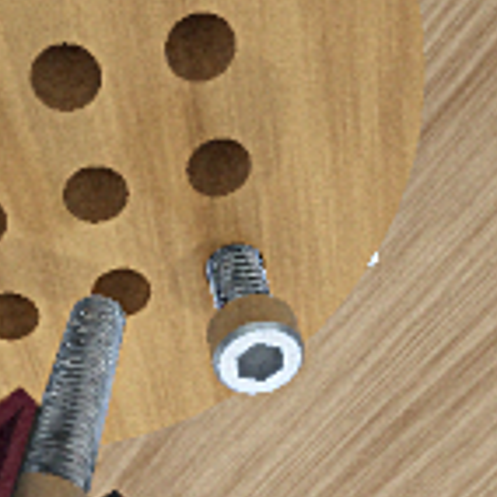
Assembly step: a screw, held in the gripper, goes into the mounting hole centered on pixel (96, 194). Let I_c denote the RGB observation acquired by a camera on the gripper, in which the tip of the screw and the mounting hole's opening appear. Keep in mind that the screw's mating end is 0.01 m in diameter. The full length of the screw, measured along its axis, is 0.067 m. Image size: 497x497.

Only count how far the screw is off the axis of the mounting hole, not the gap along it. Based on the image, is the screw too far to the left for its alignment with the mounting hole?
Yes
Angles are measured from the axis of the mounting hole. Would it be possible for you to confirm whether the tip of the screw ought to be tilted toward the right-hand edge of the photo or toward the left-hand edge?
It ought to be tilted toward the left-hand edge.
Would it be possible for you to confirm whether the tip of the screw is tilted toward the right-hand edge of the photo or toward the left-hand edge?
It is tilted toward the right-hand edge.
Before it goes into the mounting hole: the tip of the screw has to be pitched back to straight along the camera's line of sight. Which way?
Toward the lens
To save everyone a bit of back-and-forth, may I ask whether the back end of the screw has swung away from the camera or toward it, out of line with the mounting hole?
Toward
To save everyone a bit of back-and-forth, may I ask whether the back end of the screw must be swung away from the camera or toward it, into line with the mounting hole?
Away
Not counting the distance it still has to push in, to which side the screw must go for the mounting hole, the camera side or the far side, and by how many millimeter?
To the camera side, 17 mm.
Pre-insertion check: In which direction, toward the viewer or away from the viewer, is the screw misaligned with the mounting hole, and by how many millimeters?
Away from the viewer, 17 mm
